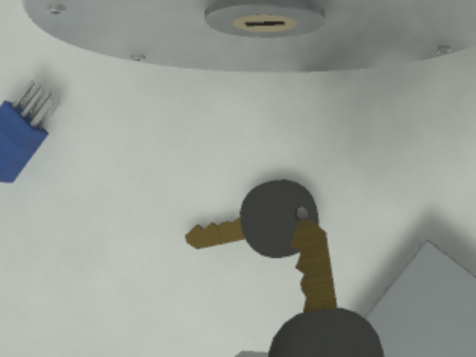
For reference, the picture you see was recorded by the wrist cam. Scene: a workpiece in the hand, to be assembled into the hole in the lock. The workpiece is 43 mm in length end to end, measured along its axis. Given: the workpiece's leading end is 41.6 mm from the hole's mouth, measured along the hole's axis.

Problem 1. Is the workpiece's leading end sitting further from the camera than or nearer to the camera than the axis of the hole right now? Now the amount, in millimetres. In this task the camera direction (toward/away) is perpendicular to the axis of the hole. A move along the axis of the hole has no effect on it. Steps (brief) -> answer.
Tip at [305, 220], hole at [264, 23]
Gap along the axis ≈ 41.6 mm
Pushed straight in, it lands at [305, 24]
Its miss has a component of 0.7 px further from the camera
Scale that way ≈ 1.23 px/mm
Offset = 0.7 / 1.23 = 0.6 mm
=> 0.6 mm further
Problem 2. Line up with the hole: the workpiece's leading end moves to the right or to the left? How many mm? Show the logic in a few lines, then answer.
Tip at [305, 220], hole at [264, 23]
Gap along the axis ≈ 41.6 mm
Pushed straight in, it lands at [305, 24]
Its miss has a component of 40.1 px to the right
Scale that way ≈ 4.67 px/mm
Offset = 40.1 / 4.67 = 8.6 mm
=> 8.6 mm left
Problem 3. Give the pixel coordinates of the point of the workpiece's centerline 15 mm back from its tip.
[315, 291]
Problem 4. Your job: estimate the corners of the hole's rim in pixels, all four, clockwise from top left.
[243, 22], [283, 20], [285, 24], [246, 26]
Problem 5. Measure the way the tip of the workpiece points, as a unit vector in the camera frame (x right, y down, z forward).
[-0.15, -0.97, 0.19]
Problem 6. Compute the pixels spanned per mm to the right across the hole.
4.7
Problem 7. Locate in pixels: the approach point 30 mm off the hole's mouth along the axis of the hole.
[263, 164]
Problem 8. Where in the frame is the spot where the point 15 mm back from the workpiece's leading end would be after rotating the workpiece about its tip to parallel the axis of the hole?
[305, 292]
